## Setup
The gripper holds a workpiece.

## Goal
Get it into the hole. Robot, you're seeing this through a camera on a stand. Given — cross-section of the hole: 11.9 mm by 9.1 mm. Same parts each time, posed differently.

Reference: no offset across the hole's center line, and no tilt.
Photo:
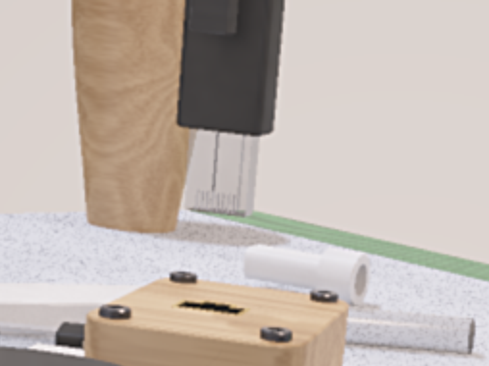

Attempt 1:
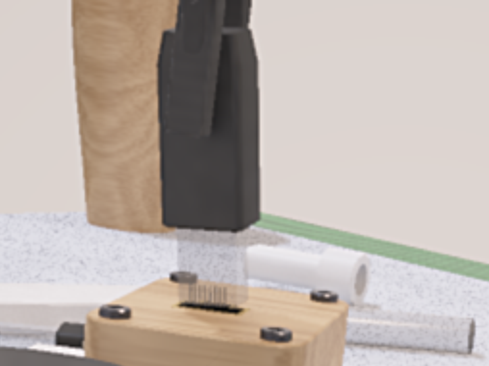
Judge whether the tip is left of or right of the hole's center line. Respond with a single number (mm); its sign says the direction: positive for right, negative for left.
+0.4
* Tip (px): [213, 302]
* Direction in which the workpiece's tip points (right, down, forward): [-0.02, 0.94, 0.35]
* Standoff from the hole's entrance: 0.9 mm

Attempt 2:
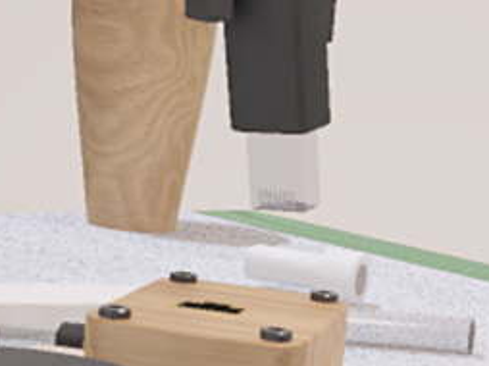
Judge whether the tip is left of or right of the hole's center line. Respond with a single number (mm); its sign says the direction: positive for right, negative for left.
+12.5
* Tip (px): [285, 207]
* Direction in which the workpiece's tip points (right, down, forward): [0.03, 0.93, 0.36]
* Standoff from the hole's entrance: 19.6 mm

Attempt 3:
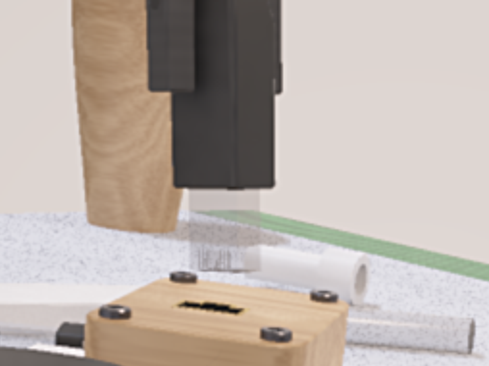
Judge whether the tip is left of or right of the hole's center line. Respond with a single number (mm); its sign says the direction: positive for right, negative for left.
+2.1
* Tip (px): [225, 270]
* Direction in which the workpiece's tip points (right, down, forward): [-0.01, 0.98, 0.19]
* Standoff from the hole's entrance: 7.9 mm

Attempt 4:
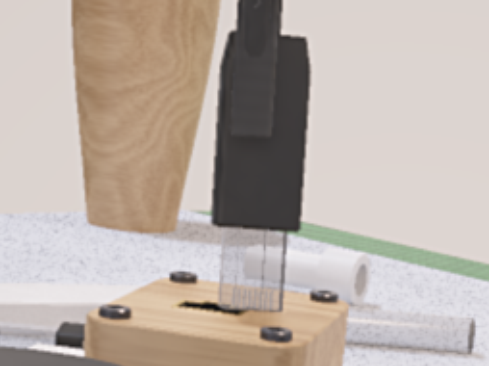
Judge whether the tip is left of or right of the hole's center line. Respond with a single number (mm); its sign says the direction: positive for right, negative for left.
+7.3
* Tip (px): [249, 309]
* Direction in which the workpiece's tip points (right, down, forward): [-0.08, 0.99, 0.15]
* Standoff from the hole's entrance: 0.8 mm

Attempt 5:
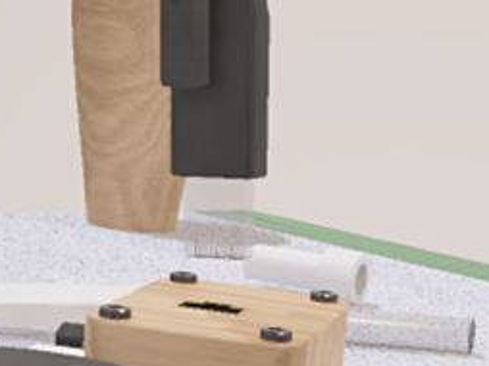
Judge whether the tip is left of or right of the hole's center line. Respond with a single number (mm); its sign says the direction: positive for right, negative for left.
+0.6
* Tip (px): [218, 257]
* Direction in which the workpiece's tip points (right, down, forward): [-0.04, 0.98, 0.21]
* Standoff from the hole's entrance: 9.3 mm

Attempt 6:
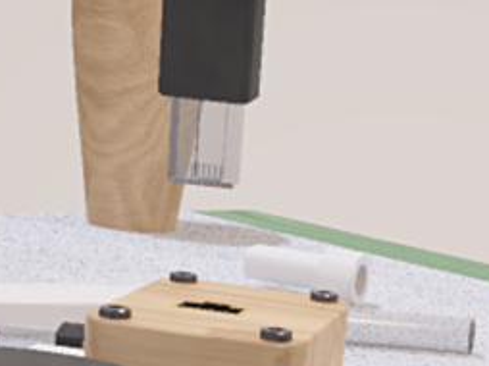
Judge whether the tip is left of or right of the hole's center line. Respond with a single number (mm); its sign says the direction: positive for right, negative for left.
-3.1
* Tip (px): [203, 183]
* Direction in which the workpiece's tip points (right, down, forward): [-0.10, 0.94, 0.32]
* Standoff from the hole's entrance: 24.7 mm
